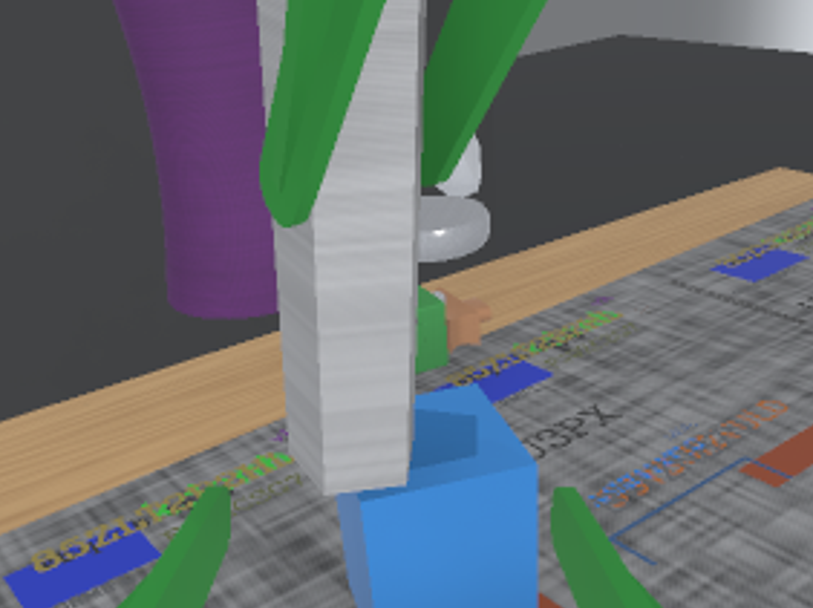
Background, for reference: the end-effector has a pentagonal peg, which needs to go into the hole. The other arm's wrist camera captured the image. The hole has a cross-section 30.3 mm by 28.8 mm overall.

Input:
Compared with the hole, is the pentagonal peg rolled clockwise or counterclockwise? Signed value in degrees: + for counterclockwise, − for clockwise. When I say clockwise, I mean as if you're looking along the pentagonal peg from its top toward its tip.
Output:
-2

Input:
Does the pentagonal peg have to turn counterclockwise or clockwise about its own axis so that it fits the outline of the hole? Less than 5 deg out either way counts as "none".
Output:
none

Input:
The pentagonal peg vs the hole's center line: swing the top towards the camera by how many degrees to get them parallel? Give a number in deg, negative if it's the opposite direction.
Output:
-5

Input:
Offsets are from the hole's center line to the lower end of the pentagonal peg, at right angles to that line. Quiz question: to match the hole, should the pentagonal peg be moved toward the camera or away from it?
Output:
Away from it

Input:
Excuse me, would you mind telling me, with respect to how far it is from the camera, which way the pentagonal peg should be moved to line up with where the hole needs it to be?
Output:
Farther from the camera

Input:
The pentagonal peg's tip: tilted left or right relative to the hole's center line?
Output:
Left

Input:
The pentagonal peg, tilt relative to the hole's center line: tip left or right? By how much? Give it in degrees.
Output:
Left, 5 deg
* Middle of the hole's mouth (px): (423, 437)
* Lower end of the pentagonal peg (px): (355, 456)
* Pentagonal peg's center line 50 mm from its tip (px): (352, 254)
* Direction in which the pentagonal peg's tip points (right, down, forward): [-0.01, 0.79, 0.61]
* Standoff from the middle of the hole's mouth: 2.1 mm
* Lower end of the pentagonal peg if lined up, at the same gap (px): (423, 429)
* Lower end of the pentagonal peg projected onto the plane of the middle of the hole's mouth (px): (356, 464)
